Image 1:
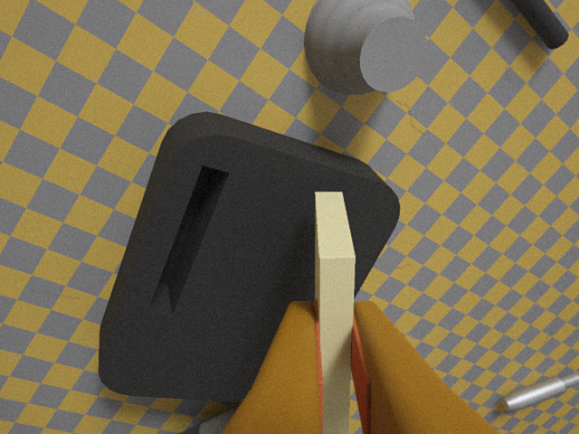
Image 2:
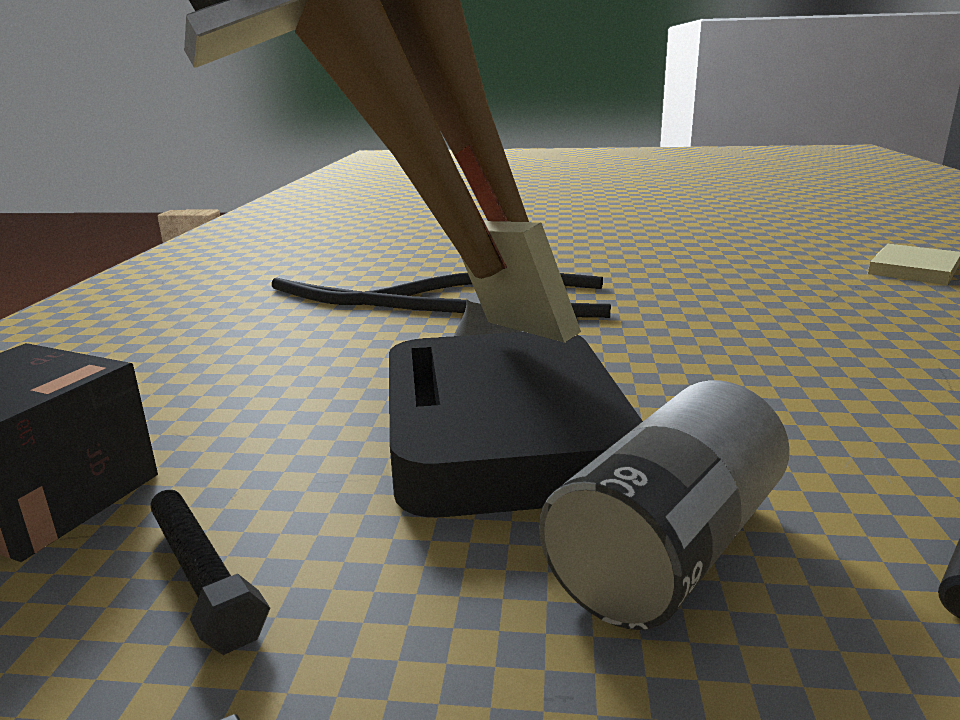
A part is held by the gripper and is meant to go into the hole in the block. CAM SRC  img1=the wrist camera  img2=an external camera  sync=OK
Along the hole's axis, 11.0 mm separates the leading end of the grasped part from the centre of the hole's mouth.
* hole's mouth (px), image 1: [186, 246]
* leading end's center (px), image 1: [327, 272]
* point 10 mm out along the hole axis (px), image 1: [191, 268]
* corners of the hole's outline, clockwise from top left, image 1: [202, 165], [229, 172], [172, 315], [147, 312]
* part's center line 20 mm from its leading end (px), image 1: [331, 312]
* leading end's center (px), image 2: [531, 327]
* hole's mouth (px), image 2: [424, 374]
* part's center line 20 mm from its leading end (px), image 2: [510, 273]
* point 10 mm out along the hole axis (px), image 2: [422, 345]
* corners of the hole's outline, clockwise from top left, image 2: [411, 348], [431, 346], [440, 405], [416, 406]
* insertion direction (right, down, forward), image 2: [0.02, 0.92, 0.39]
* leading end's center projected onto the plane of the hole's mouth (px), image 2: [531, 357]
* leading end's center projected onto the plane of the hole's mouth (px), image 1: [314, 249]

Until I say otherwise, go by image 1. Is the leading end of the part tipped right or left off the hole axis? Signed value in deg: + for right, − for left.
14.6

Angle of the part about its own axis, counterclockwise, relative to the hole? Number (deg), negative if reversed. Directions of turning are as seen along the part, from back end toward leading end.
24.3

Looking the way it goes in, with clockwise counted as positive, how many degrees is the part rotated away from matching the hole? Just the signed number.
-24.3

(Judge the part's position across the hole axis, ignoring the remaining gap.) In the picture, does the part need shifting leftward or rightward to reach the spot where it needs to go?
It needs shifting leftward.

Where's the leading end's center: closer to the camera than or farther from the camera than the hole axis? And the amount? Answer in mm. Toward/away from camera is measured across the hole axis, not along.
18.0 mm farther

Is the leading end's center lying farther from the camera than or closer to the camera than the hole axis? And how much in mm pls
18.0 mm farther

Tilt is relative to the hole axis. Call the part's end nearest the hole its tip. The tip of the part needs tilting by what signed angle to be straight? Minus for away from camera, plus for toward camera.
+14.2°

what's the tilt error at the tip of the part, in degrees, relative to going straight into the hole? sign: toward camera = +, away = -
-14.2°
